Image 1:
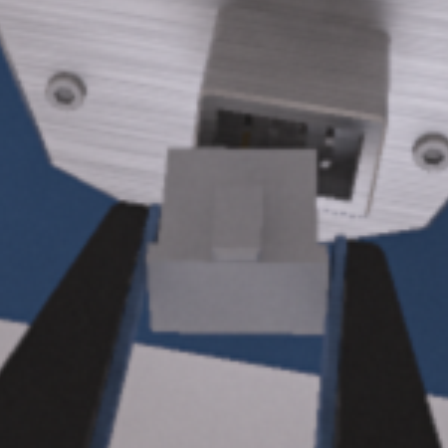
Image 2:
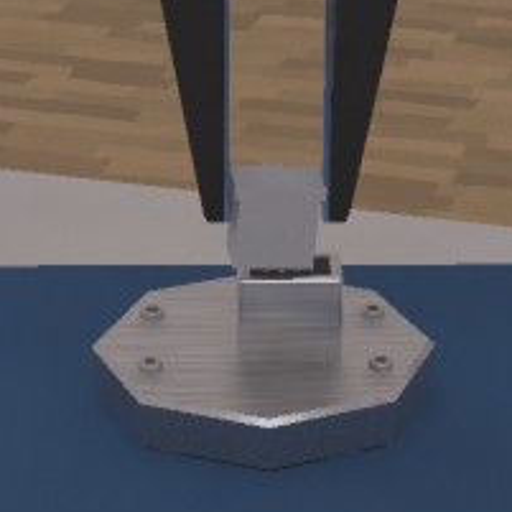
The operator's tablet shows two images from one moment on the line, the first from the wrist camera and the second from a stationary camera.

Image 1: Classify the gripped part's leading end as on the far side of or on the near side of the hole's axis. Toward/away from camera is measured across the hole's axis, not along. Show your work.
Image 1: leading end at (242, 178), hole at (285, 156)
Image 2: leading end at (268, 258), hole at (289, 265)
Let g be the gap along the axis, d the offset away from image 1's camera, and s the offset to the right in image 1
s ≈ -3.5 mm
In image 1 it looks 2.5 mm out along the axis: 0.58 g + 0.81 d + 0.02 s = 2.5
In image 2 it looks 1.1 mm out along the axis: 0.91 g - 0.41 d + 0.02 s = 1.1
Solving: g = 2.1 mm, d = 1.7 mm
Answer: Far side
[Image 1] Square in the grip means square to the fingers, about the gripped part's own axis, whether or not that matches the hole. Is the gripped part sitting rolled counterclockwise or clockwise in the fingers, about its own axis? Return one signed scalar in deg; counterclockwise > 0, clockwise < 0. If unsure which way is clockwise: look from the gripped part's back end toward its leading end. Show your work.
Across its leading end, its midline runs from (169, 178) to (315, 179)
Square in the fingers, that would run from (170, 170) to (314, 186)
So it's rolled about 8° counterclockwise
Answer: +8
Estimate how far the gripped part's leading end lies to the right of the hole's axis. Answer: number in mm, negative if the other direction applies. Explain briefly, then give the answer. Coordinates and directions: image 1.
Leading end at (242, 178), hole at (285, 156)
Gap along the axis ≈ 2.1 mm
Pushed straight in, it lands at (244, 165)
Its miss has a component of 38.4 px left
Scale that way ≈ 11.13 px/mm
Offset = 38.4 / 11.13 = 3.5 mm
Answer: -3.5
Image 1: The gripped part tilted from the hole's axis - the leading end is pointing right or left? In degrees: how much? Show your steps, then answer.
Leading end at (242, 178)
10 mm back along its center line: (239, 258)
If it were straight, that would be at (230, 250)
The difference has a component of 10.2 px right
At about 11.98 px/mm, that's 10.2 / 11.98 = 0.9 mm
Its back end leans asin(0.9 / 10) = 5° that way, so its leading end points left
Answer: Left, 5°
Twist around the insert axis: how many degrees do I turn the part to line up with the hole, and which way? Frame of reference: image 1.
8°, clockwise
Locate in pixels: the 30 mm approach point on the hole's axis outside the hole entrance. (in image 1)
(253, 397)
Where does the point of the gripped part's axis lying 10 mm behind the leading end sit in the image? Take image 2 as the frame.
(274, 203)
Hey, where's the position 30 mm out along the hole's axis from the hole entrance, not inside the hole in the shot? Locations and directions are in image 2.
(291, 90)
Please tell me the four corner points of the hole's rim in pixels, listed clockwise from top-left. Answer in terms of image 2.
(248, 256), (329, 255), (331, 275), (249, 275)
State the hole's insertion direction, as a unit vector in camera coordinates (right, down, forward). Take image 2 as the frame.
[-0.03, 0.89, 0.46]
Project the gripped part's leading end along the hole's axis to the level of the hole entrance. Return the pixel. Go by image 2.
(268, 270)
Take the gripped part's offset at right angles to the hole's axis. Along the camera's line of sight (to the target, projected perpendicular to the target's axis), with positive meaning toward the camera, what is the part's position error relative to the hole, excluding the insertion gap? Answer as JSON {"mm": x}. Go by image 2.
{"mm": 1.9}
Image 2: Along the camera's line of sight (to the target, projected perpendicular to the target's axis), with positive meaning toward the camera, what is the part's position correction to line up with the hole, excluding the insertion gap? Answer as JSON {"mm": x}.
{"mm": -1.9}
